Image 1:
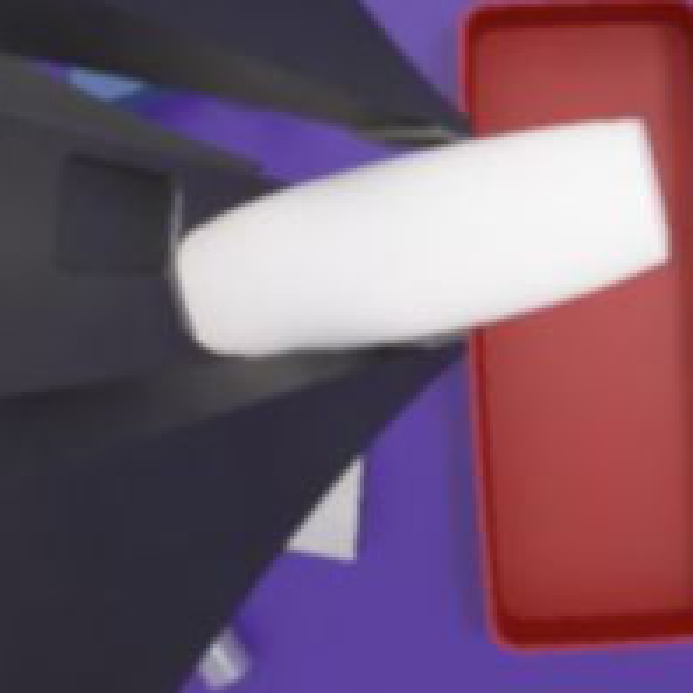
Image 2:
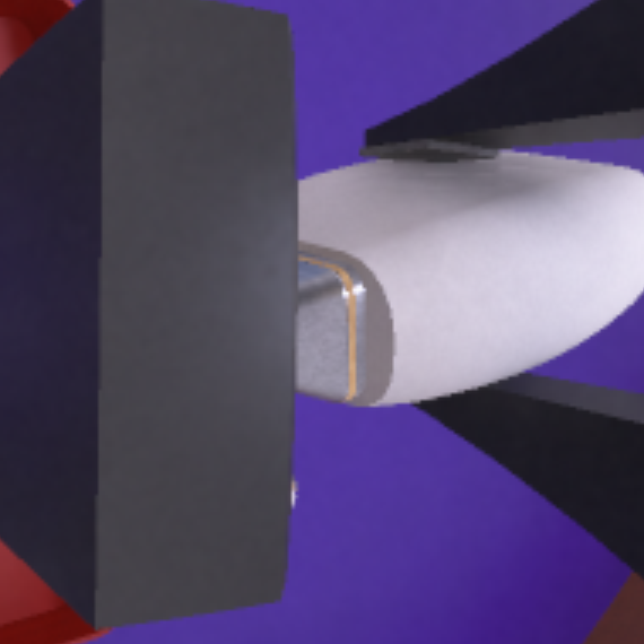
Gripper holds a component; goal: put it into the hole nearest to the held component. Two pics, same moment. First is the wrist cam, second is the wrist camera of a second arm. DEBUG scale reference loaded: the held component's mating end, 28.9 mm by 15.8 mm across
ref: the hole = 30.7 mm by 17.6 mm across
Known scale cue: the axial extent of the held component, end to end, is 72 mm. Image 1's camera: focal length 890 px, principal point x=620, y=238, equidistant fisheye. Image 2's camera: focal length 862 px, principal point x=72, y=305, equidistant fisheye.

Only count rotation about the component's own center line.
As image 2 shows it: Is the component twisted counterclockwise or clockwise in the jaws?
Clockwise
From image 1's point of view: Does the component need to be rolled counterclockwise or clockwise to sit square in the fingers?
Clockwise
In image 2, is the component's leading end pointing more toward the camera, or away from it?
Toward
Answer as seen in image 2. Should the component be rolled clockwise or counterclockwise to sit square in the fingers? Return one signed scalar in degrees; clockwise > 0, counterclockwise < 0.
-9
